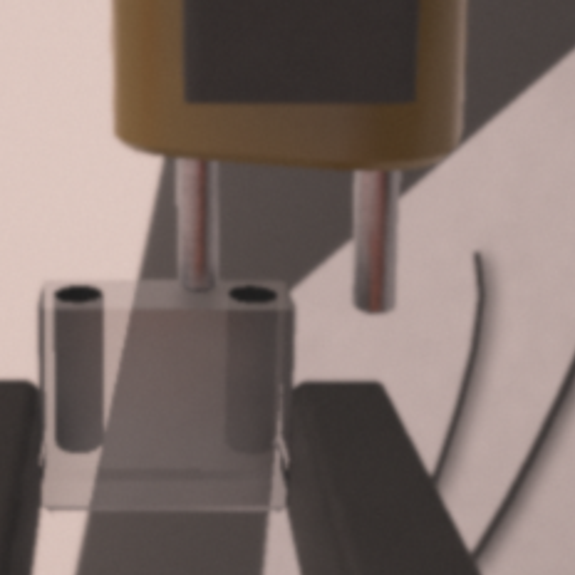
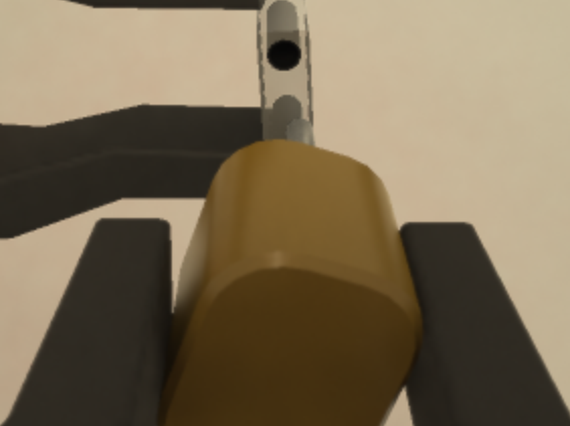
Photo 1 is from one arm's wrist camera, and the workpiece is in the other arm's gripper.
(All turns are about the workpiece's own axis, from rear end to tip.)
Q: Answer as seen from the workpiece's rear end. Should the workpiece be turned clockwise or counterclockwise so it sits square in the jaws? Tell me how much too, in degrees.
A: 18 degrees counterclockwise

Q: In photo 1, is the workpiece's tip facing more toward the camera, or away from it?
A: Away
